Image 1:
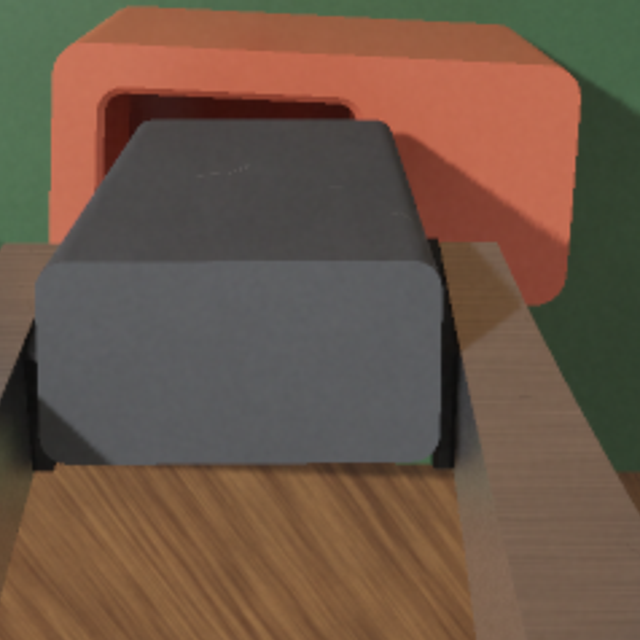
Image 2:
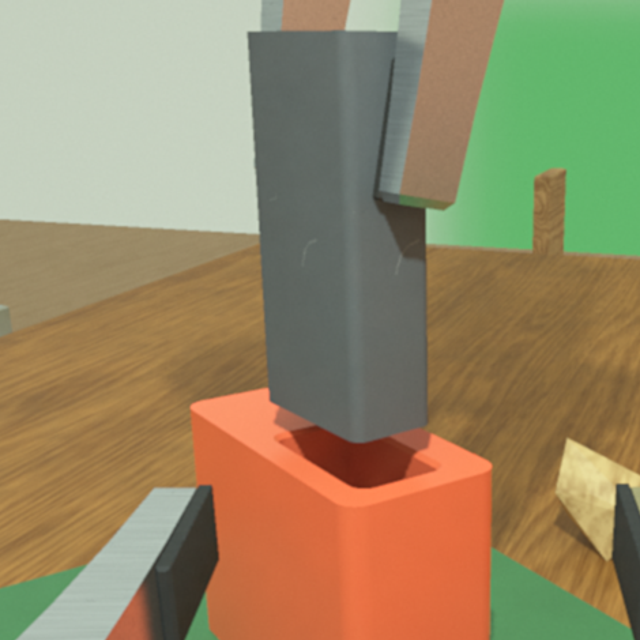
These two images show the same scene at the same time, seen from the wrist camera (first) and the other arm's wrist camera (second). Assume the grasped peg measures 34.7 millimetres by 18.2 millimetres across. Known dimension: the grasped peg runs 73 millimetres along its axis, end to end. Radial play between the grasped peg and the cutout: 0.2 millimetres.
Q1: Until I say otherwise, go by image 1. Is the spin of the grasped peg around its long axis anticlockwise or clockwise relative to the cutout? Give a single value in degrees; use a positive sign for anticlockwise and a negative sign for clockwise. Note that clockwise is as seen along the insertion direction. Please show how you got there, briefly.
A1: Across its tip, its midline runs from (135, 186) to (392, 185)
Matched to the cutout, that would run from (135, 180) to (392, 191)
So it's rolled about 3° anticlockwise
So: +3

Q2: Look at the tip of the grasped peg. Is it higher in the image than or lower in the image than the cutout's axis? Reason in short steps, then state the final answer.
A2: Tip at (264, 186), cutout at (228, 165)
Gap along the axis ≈ 6.8 mm
Pushed straight in, it lands at (266, 175)
Its miss has a component of 11.1 px toward the bottom of the picture
Scale that way ≈ 7.03 px/mm
Offset = 11.1 / 7.03 = 1.6 mm
So: lower
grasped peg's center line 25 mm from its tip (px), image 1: (258, 230)
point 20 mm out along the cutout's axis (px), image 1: (220, 195)
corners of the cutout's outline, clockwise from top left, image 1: (104, 93), (357, 105), (350, 235), (101, 224)
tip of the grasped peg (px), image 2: (346, 411)
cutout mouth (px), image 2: (354, 451)
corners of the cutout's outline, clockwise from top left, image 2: (273, 436), (350, 419), (442, 467), (360, 489)
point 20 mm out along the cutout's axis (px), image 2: (351, 356)
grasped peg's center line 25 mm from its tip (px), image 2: (342, 291)
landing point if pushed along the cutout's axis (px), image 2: (347, 442)

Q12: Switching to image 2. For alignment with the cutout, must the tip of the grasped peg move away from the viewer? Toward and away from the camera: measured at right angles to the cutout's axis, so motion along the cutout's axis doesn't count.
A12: no

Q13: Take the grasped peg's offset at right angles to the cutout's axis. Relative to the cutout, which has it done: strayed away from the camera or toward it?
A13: away
